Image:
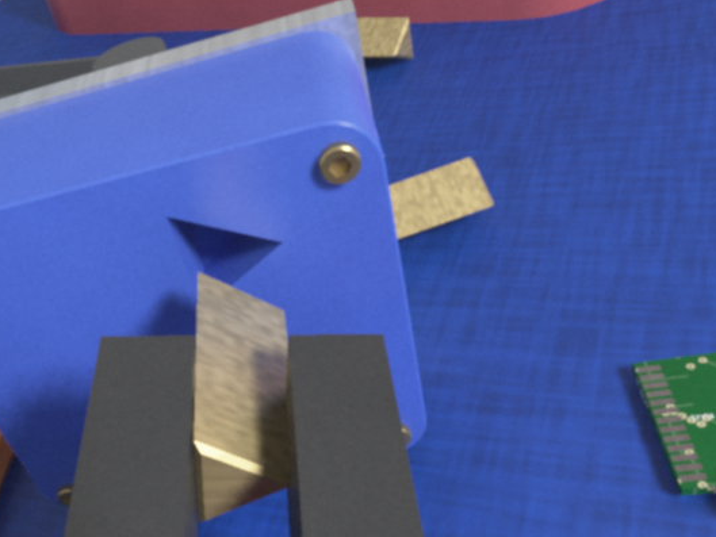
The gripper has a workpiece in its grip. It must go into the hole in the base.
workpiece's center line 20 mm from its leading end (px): (230, 409)
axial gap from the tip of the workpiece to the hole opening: 6.2 mm
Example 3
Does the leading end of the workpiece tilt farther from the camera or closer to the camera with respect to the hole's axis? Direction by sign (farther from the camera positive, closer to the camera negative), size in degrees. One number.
1.8
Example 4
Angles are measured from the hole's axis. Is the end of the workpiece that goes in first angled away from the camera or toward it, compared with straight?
away
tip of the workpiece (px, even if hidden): (228, 308)
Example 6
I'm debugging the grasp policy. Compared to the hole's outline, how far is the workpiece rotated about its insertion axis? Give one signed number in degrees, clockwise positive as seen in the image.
14.7°
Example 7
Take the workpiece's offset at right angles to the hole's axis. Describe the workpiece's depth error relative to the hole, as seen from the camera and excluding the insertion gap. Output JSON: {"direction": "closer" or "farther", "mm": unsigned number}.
{"direction": "farther", "mm": 4.0}
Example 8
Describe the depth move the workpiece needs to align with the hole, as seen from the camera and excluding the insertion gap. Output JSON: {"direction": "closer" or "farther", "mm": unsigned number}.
{"direction": "closer", "mm": 4.0}
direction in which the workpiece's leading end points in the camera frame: [-0.01, -0.67, 0.74]
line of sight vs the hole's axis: 34.2°
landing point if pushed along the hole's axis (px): (228, 281)
